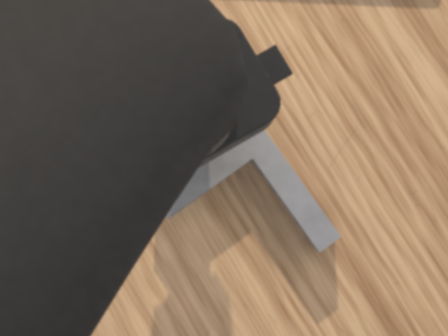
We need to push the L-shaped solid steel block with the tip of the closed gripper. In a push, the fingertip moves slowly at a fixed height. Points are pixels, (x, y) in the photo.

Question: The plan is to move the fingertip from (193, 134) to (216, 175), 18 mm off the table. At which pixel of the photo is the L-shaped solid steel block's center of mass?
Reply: (251, 183)

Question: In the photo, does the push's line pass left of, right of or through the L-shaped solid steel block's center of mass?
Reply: Left of it

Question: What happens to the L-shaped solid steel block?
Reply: It slides, and turns counterclockwise by about 10° (seen from above).
